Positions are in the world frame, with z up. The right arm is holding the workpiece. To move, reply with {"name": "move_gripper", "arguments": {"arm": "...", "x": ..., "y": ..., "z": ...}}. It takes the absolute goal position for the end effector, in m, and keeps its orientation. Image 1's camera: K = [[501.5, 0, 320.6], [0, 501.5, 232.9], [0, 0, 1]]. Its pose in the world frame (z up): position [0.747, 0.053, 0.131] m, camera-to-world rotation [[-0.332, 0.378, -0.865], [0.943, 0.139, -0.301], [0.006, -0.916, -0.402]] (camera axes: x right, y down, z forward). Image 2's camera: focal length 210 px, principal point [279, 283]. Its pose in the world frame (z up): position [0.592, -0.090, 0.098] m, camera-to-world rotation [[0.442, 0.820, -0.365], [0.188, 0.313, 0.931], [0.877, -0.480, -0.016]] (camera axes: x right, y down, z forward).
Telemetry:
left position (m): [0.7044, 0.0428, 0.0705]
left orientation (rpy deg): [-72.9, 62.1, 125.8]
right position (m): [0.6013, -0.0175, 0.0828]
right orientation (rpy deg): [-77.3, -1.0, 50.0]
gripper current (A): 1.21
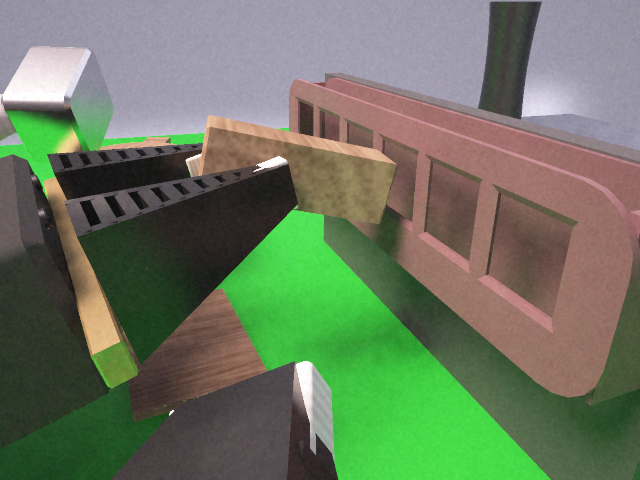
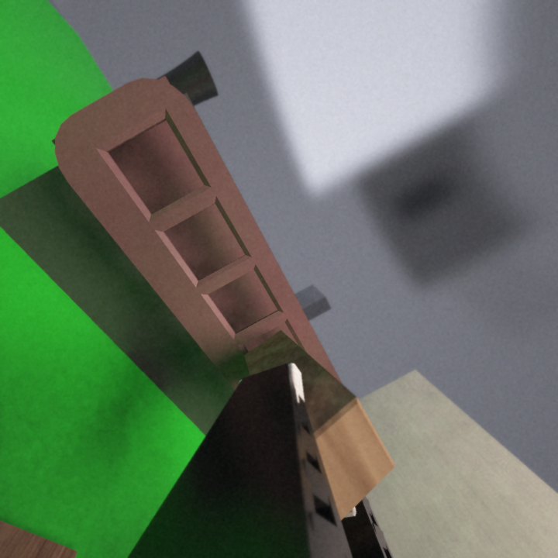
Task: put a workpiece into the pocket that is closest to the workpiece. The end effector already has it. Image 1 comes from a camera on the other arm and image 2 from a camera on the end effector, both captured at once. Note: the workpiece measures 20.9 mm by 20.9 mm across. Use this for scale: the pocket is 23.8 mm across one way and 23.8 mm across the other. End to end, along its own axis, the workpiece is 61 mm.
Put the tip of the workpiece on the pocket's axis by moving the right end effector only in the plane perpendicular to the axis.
{"name": "move_gripper", "arguments": {"arm": "right", "x": 0.6017, "y": -0.0171, "z": 0.0843}}

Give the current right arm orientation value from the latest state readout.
[-77.3, -1.0, 50.0]
